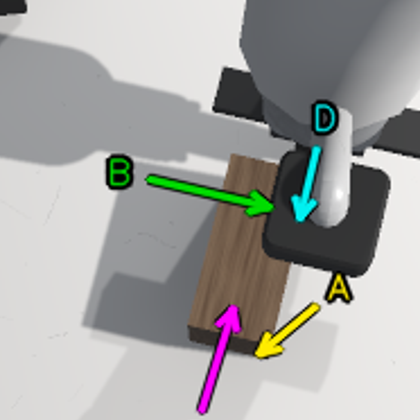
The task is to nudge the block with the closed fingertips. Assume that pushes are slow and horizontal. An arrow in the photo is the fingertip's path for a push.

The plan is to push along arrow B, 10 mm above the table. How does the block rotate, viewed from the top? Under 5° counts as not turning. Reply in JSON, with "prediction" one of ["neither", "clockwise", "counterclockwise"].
{"prediction": "clockwise"}
